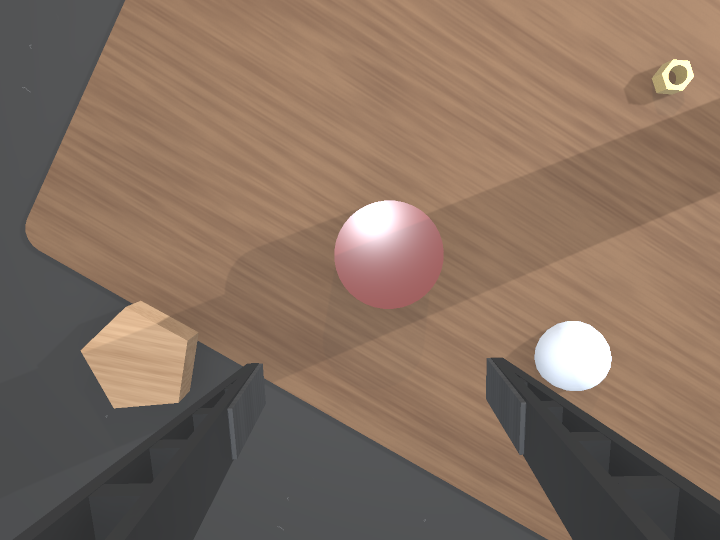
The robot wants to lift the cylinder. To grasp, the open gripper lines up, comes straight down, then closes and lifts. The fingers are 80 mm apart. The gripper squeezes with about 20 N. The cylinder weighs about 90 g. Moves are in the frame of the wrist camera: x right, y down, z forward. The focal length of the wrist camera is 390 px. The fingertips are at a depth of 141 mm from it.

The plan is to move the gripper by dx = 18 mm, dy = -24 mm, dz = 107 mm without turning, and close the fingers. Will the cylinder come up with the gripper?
No

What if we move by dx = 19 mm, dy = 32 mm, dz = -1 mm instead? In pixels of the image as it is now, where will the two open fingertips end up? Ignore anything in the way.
[315, 471] and [539, 468]

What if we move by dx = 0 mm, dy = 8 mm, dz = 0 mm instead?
[264, 405] and [485, 401]
